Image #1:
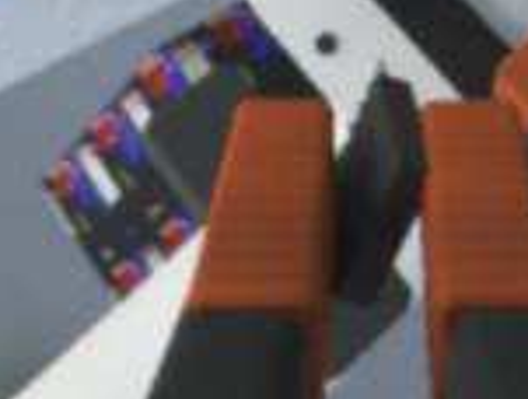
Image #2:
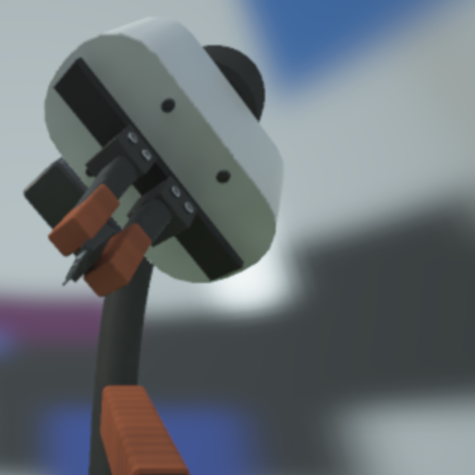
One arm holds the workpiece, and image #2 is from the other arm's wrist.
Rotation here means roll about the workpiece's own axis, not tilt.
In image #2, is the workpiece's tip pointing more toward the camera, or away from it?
Toward

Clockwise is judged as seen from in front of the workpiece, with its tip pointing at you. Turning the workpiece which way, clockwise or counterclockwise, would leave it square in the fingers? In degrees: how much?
Clockwise, 23 degrees

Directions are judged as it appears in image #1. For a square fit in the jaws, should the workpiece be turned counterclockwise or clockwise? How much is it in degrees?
Counterclockwise, 23 degrees

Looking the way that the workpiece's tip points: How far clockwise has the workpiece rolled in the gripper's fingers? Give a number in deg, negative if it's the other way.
23
